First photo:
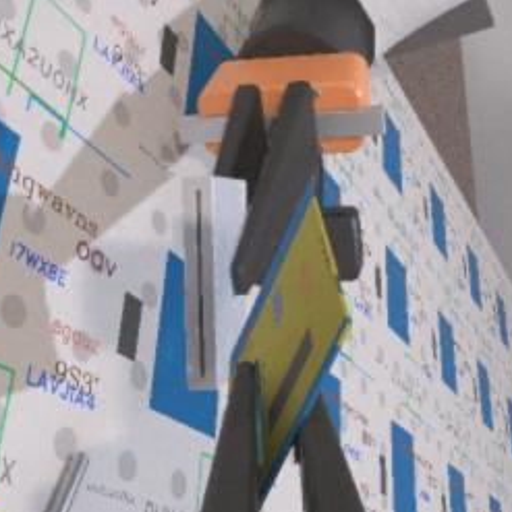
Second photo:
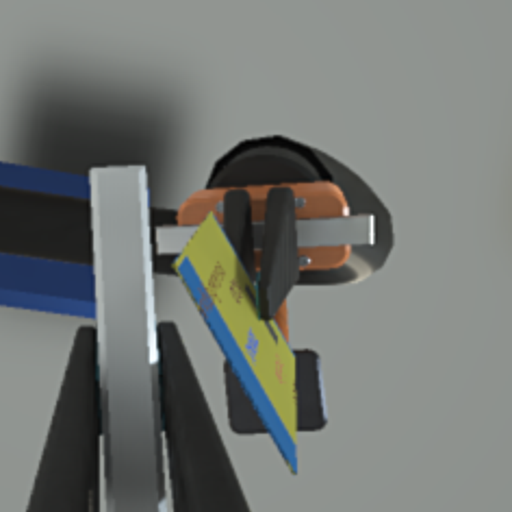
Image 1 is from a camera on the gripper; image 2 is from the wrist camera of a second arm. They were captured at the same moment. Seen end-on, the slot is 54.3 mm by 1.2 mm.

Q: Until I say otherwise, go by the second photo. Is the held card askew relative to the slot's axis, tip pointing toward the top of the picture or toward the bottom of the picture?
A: down
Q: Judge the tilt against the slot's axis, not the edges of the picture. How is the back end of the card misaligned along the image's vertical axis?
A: Tilted up
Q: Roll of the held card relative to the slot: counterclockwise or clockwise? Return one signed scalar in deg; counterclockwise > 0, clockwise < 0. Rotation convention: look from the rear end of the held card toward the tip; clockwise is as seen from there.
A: -26
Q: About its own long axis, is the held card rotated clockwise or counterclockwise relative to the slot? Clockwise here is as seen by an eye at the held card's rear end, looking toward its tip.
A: clockwise
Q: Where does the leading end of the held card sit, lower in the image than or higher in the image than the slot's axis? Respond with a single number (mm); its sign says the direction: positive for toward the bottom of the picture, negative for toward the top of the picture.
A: +2.9
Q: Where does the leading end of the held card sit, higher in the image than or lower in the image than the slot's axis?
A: lower
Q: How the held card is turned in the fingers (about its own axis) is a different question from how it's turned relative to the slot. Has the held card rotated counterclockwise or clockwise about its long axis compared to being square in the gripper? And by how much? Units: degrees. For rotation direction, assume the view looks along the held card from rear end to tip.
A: clockwise, 26 degrees
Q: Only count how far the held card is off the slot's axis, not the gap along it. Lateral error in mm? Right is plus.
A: 23.6 mm
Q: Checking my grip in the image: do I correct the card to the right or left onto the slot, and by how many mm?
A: Left, 23.6 mm
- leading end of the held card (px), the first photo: (269, 272)
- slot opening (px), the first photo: (199, 283)
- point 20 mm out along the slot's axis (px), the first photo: (177, 290)
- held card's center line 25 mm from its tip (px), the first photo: (271, 311)
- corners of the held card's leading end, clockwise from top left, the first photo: (306, 186), (309, 187), (234, 353), (231, 352)
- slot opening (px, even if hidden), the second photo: (128, 356)
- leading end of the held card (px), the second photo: (234, 369)
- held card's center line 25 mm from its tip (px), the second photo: (240, 337)
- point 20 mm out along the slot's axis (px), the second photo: (127, 356)
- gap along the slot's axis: 13.2 mm
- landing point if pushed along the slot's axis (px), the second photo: (242, 370)
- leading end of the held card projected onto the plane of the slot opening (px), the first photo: (278, 269)
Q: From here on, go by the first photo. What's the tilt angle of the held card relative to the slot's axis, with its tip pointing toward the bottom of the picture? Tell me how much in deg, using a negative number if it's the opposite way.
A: -20
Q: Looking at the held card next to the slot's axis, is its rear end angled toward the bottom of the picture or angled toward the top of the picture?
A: down
